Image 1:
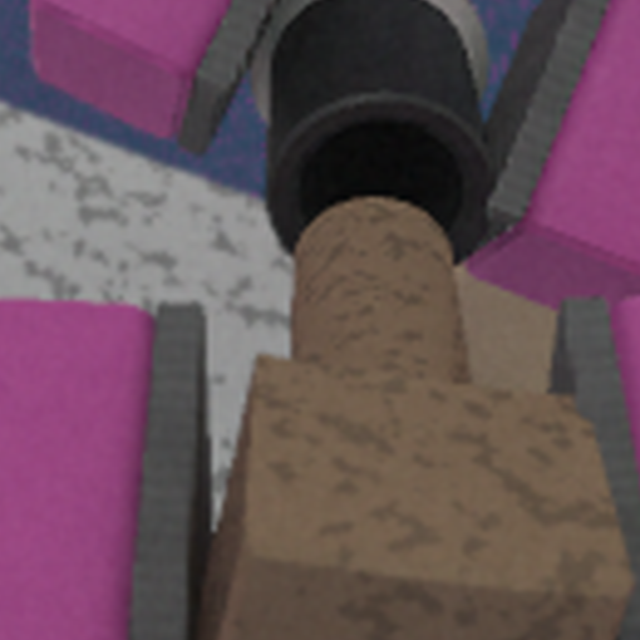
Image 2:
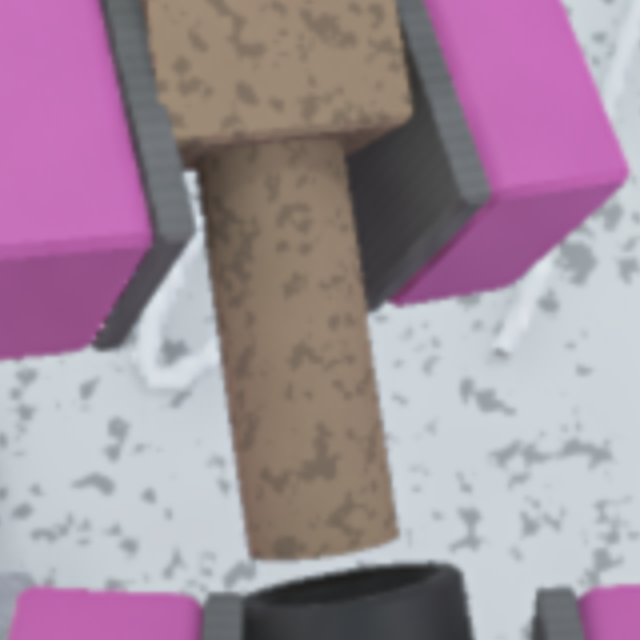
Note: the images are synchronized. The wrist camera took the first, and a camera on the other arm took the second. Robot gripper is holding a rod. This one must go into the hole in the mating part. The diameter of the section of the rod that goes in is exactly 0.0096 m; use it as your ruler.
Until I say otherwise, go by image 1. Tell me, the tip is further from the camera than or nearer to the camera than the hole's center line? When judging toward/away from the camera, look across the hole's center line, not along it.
Further
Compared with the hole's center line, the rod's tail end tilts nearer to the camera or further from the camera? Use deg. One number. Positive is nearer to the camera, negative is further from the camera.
2
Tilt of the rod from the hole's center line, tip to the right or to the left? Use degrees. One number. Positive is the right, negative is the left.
0
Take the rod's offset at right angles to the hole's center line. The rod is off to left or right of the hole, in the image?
Left
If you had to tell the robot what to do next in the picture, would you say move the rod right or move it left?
I'd say move it right.
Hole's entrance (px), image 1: (381, 198)
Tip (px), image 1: (372, 267)
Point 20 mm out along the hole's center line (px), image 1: (398, 370)
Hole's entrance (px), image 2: (346, 585)
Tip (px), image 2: (324, 545)
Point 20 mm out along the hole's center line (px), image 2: (291, 269)
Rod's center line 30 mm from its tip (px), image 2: (259, 87)
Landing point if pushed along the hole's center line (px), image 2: (330, 578)
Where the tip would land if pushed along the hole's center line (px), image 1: (371, 250)
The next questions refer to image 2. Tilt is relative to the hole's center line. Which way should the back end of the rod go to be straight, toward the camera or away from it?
Away from the camera, by 2°.
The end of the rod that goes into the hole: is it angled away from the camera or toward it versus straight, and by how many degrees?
Away from the camera, 2°
